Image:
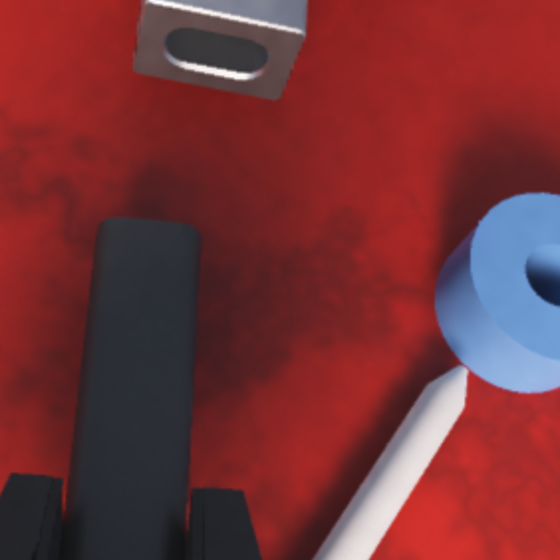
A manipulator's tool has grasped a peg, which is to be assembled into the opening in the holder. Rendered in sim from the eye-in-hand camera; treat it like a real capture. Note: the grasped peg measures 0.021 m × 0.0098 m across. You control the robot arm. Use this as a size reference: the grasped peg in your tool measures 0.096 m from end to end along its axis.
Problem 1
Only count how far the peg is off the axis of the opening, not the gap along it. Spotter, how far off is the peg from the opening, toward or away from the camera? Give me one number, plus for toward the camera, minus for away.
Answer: -4.8 mm

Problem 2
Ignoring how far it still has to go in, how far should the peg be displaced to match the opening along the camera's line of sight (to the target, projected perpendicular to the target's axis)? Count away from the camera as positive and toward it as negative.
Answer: -4.8 mm

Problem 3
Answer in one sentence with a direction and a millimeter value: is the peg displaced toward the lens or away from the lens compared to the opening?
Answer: It is displaced 4.8 mm away from the lens.

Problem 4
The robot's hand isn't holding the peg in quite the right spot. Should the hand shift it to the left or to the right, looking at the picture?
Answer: It should shift it to the right.

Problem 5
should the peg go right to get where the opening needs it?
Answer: yes

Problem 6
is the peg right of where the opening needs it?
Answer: no

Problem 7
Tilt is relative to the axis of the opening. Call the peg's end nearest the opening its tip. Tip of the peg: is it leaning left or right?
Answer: Left.

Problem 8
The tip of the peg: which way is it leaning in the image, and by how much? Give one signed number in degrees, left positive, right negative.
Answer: 2°

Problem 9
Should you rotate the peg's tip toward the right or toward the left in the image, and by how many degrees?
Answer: Toward the right, 2°

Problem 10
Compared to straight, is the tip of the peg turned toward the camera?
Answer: No

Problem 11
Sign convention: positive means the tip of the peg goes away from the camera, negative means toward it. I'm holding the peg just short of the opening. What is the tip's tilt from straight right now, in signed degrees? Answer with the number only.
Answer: 8

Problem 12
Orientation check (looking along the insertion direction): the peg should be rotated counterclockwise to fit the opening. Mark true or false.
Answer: False

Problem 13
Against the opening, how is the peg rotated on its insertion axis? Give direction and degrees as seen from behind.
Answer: Anticlockwise 6°

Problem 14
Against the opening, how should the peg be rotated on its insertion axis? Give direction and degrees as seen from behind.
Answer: Clockwise 6°
